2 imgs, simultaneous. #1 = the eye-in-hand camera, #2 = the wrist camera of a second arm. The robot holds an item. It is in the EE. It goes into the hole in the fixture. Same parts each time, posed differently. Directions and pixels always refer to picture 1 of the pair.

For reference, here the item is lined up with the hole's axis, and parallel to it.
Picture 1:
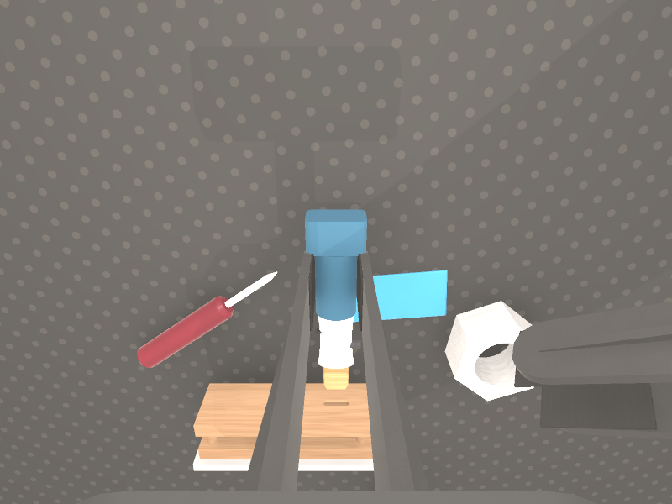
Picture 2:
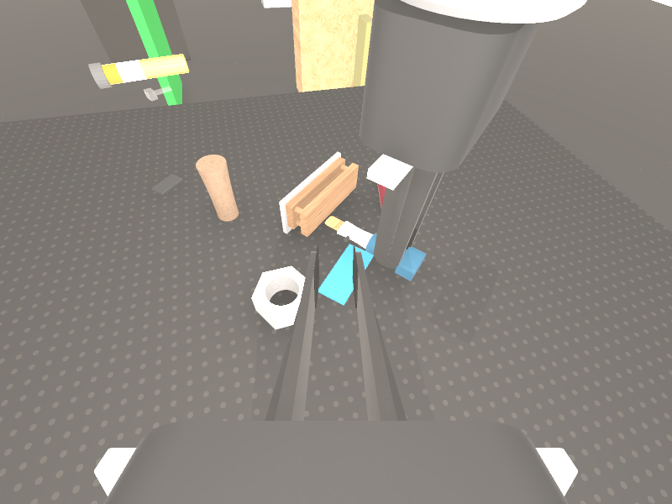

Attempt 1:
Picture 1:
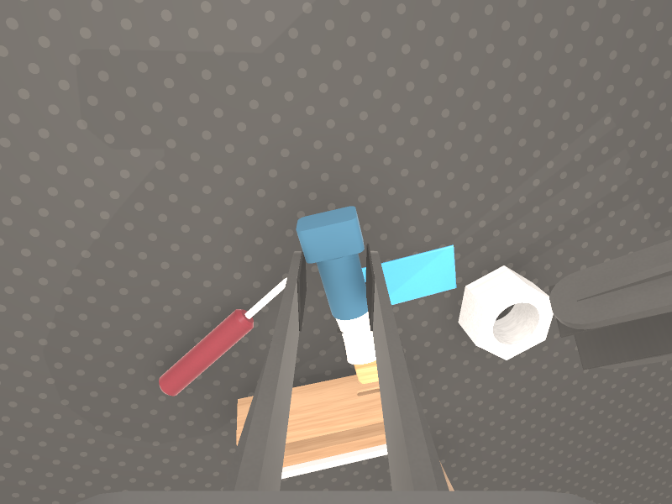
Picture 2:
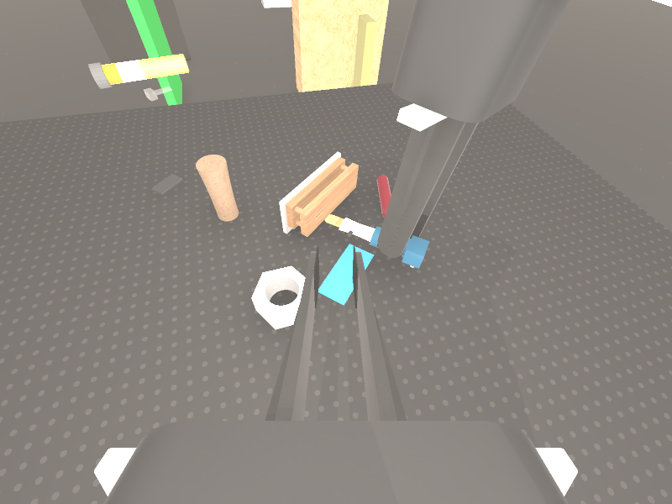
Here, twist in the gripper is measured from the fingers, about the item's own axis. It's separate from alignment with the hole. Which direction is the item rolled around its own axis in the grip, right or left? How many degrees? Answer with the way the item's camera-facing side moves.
0.3 degrees right

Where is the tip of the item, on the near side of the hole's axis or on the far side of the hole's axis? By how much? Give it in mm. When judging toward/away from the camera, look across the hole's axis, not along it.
2.7 mm to the near side

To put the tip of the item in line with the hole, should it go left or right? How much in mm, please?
1.4 mm left

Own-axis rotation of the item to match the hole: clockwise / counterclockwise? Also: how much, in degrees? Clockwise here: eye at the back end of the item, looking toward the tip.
10.4 degrees counterclockwise

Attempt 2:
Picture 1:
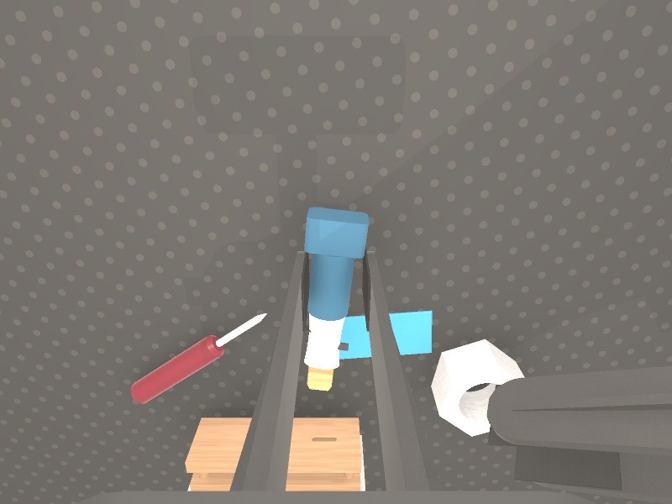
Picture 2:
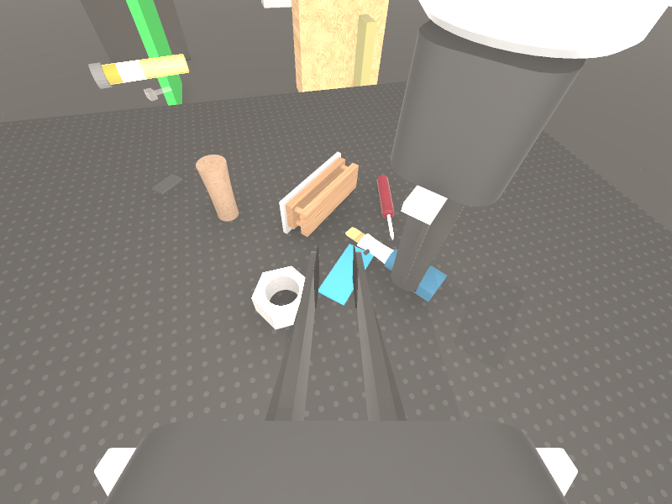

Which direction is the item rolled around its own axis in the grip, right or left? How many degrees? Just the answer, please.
2.3 degrees left

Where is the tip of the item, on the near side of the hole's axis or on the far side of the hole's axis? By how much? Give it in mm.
2.5 mm to the far side

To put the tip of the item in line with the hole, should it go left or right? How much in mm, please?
2.1 mm right

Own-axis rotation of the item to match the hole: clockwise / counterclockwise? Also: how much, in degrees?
2.3 degrees counterclockwise

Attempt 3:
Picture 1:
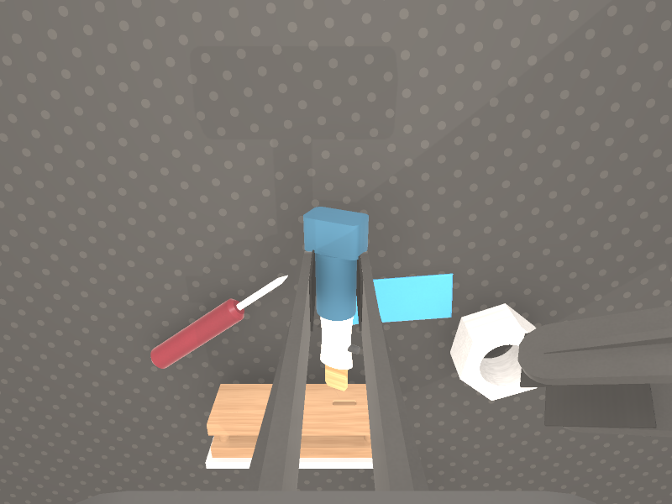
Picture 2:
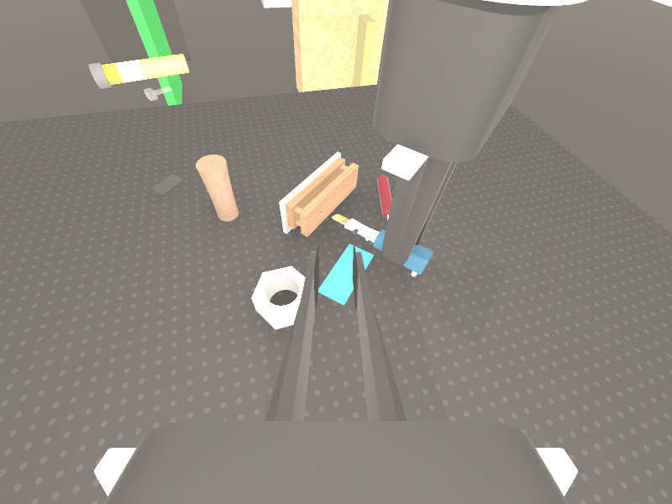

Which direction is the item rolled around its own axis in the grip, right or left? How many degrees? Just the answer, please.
25.5 degrees left

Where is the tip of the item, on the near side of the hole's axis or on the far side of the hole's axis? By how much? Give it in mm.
3.8 mm to the near side

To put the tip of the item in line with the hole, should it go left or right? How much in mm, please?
3.9 mm right

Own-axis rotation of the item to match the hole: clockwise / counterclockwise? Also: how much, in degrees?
25.5 degrees counterclockwise
